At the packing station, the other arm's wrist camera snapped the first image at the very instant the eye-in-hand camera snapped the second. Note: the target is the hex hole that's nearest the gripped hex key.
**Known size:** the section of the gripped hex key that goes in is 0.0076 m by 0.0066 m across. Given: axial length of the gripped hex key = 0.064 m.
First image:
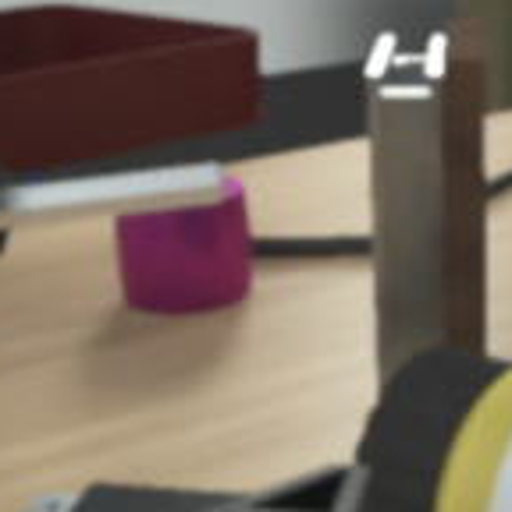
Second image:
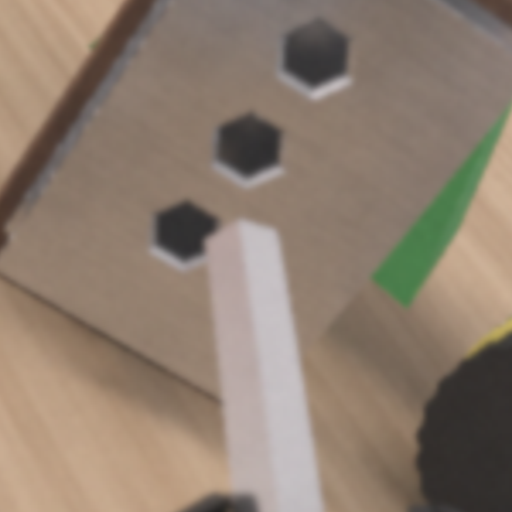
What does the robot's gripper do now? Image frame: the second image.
Tilt the gripped hex key's back end 7° left and 8° closer to the camera, pivoting on its tip. Turn it 10° clockwise, as seen from its back end. Shift the gripped hex key 3 mm farther from the camera. Then push it straight in.
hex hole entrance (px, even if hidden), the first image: [380, 198]
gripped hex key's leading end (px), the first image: [221, 182]
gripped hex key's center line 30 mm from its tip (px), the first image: [53, 203]
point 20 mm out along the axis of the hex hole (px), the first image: [265, 199]
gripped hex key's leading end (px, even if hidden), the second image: [242, 248]
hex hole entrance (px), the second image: [249, 150]
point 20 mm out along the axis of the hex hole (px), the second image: [245, 238]
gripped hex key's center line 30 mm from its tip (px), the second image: [275, 487]
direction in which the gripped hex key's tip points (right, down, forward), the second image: [0.04, -0.59, 0.80]
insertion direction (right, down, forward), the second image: [0.17, -0.47, 0.87]
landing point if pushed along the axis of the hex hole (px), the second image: [248, 122]
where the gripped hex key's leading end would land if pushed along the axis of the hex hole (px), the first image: [380, 180]
